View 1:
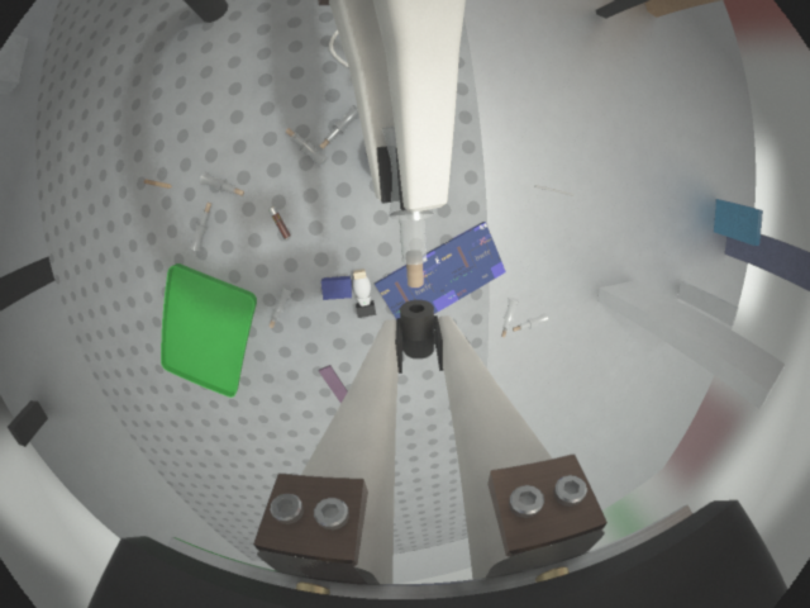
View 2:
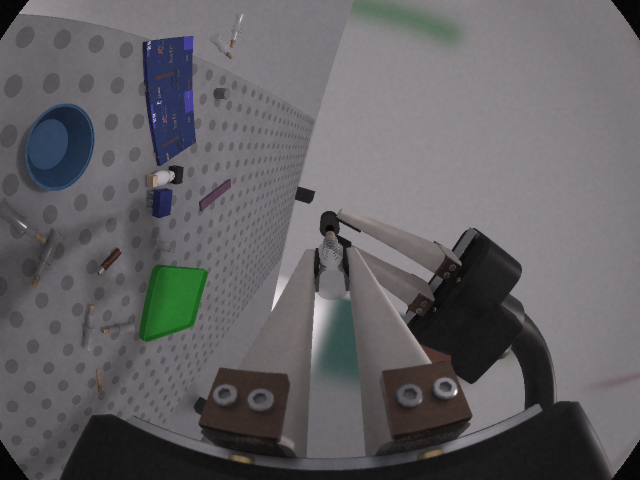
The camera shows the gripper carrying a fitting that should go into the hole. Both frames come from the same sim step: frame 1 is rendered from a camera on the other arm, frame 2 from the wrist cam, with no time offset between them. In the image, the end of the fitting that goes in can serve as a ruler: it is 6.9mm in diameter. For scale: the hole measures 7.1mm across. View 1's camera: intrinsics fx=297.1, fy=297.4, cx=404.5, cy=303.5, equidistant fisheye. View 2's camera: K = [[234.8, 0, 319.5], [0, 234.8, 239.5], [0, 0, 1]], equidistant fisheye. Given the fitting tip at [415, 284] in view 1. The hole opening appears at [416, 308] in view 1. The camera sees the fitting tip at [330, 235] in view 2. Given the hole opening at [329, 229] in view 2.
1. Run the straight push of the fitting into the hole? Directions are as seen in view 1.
Yes. It's lined up and straight, so guide it straight in.
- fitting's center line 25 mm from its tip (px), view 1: [412, 228]
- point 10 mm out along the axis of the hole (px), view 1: [415, 289]
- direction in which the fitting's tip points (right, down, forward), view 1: [0.06, 0.85, 0.52]
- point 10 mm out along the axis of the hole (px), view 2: [329, 233]
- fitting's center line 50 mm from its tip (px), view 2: [331, 269]
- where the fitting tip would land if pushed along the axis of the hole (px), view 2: [329, 229]
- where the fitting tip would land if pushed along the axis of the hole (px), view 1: [416, 308]
